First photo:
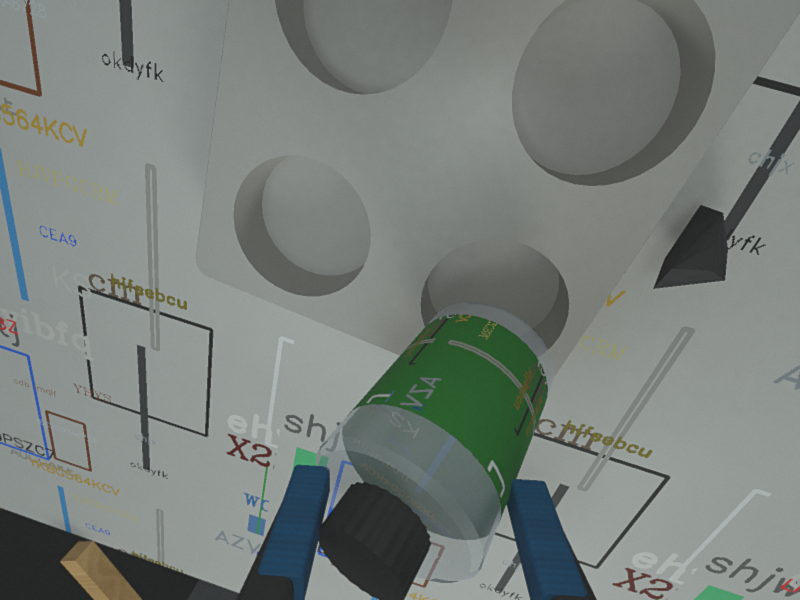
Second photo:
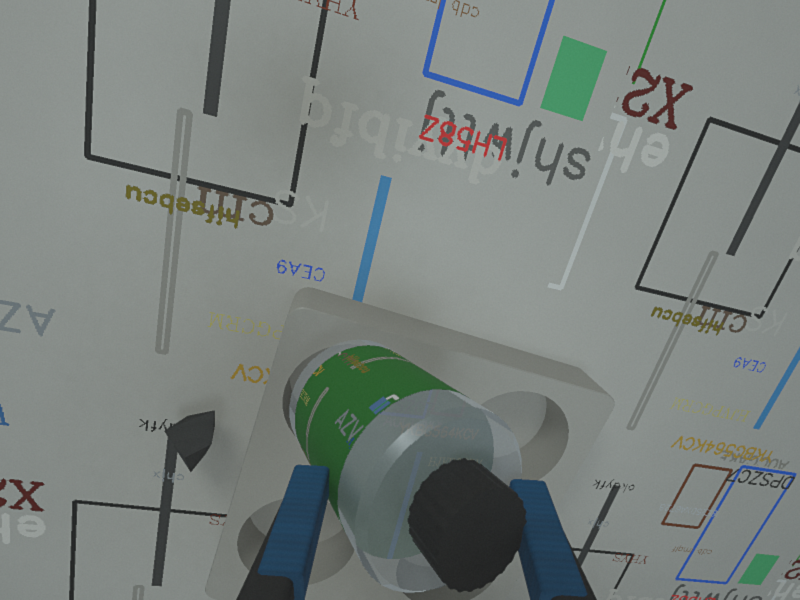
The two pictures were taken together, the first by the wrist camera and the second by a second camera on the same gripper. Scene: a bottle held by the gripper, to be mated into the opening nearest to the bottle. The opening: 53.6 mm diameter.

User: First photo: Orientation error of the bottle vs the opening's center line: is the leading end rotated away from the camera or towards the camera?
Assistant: towards
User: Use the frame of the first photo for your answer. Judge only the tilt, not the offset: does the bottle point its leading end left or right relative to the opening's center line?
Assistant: right
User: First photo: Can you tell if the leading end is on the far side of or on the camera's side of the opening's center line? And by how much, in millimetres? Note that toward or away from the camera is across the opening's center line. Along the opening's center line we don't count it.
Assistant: 11.3 mm to the far side
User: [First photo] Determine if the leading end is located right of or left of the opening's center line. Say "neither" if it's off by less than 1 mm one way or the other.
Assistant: left
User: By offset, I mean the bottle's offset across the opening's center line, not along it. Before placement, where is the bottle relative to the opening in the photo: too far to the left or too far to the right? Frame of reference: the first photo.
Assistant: It's too far to the left.
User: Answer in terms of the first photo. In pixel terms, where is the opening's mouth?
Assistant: [492, 309]
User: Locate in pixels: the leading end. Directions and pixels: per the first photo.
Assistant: [486, 357]
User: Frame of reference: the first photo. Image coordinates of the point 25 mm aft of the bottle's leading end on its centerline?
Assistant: [457, 404]
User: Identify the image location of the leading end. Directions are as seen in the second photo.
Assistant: [351, 399]
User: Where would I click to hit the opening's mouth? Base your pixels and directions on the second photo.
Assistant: [349, 403]
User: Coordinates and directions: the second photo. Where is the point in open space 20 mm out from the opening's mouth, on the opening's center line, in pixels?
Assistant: [349, 433]
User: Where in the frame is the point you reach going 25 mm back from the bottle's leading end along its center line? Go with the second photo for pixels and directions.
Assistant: [378, 428]
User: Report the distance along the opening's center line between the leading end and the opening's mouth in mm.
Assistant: 15.2 mm
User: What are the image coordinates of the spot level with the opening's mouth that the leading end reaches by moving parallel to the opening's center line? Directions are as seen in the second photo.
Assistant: [350, 378]
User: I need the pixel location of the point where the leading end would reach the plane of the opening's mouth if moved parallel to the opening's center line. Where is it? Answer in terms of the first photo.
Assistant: [486, 335]
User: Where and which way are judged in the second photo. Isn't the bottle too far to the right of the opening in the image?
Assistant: Yes
